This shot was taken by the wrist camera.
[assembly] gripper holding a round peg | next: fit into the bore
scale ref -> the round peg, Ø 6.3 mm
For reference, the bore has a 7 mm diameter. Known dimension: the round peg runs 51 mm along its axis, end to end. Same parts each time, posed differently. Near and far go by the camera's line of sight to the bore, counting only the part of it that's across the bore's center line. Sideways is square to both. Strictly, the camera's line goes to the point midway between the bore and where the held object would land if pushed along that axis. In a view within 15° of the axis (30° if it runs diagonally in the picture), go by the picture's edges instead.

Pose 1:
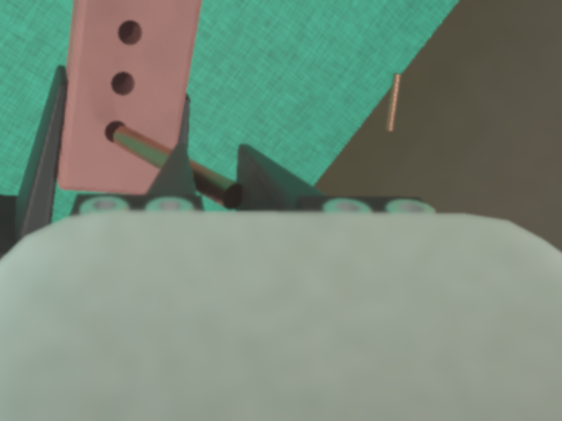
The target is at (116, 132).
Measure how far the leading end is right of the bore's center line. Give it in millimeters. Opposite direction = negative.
1

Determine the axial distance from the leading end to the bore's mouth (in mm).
9

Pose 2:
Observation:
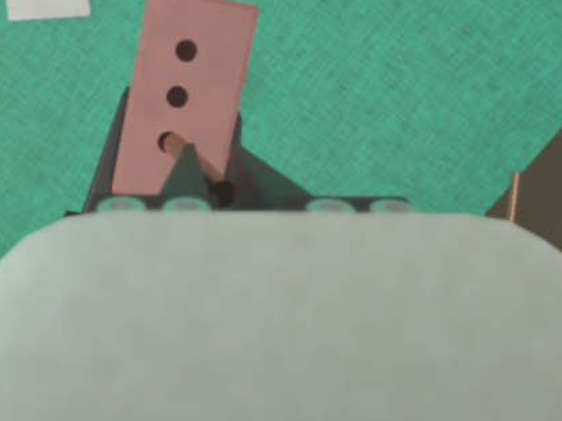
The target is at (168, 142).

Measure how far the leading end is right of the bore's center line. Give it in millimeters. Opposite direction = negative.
2

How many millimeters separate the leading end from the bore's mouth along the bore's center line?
Can't tell exactly from nearly end-on: about 8 to 28 mm. A side view would settle it.

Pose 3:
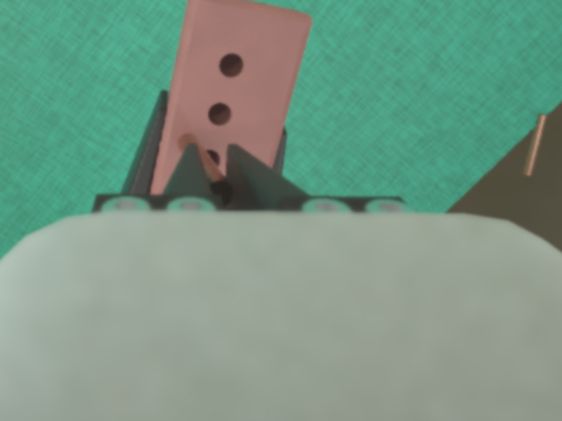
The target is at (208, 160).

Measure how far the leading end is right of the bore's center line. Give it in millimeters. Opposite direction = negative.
-5

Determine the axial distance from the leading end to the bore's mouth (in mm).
2

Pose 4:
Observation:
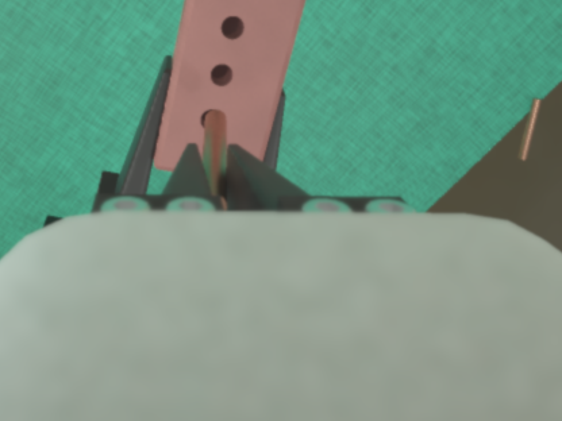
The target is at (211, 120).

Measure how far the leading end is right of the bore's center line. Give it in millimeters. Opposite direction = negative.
1

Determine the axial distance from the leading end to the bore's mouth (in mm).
15

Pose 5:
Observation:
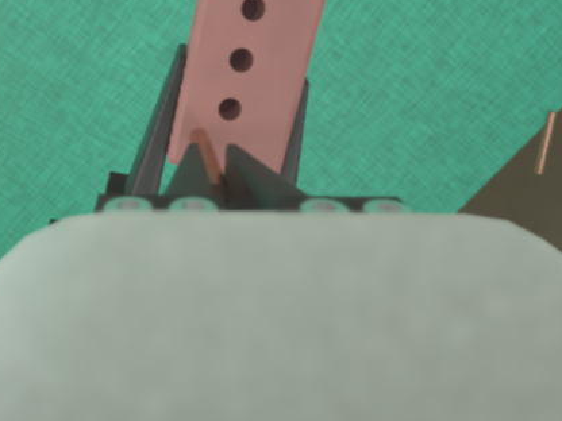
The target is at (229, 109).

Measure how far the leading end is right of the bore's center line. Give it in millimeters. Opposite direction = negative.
-9

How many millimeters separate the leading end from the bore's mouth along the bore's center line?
Can't tell exactly from nearly end-on: about 0 to 15 mm. A side view would settle it.

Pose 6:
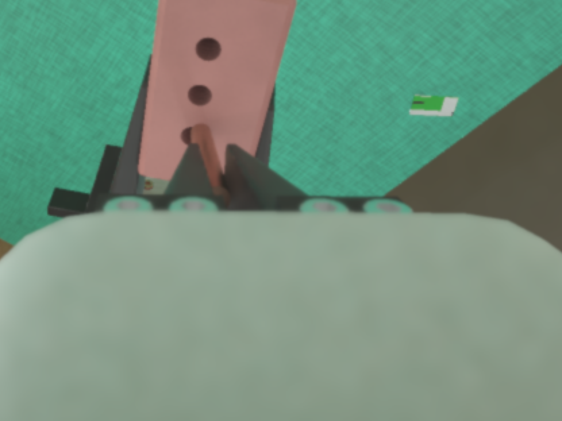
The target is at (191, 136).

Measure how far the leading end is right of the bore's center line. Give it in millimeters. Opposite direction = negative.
2

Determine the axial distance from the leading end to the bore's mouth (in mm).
2

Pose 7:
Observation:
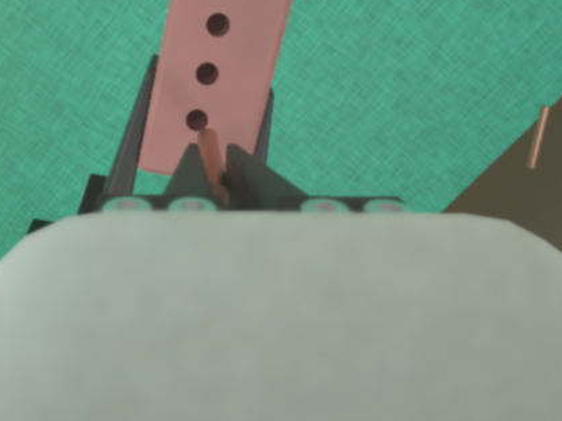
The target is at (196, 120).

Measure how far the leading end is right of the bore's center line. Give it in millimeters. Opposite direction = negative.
3

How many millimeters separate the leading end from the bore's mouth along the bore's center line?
Can't tell exactly from nearly end-on: about 3 to 23 mm. A side view would settle it.

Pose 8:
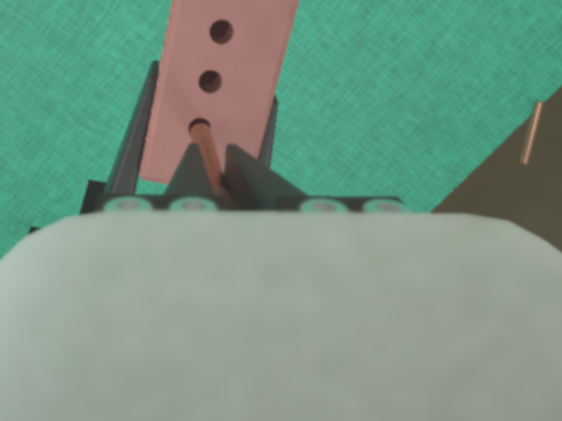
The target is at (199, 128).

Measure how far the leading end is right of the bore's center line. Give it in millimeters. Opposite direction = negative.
0

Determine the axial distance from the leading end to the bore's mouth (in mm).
5
